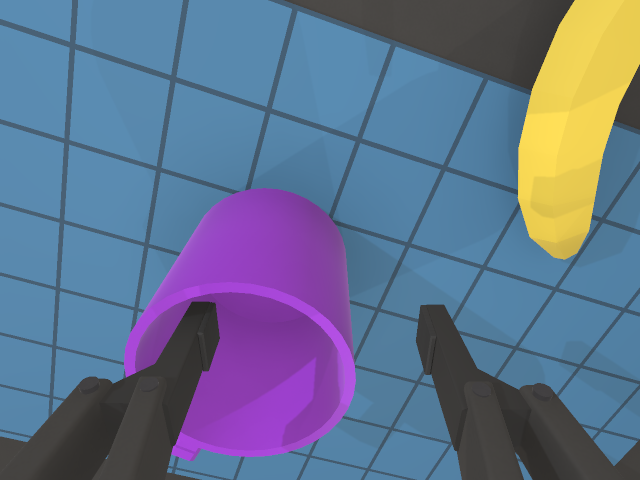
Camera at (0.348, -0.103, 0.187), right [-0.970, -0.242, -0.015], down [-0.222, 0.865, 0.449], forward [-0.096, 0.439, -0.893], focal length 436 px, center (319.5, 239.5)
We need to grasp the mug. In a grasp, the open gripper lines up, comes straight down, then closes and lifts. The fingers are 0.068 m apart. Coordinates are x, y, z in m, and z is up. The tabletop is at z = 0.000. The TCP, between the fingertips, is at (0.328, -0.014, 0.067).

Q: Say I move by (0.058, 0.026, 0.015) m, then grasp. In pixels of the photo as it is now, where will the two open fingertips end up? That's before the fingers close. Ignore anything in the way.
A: (17, 375) and (227, 378)

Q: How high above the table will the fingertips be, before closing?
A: 0.082 m

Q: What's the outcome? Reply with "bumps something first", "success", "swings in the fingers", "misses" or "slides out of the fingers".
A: misses
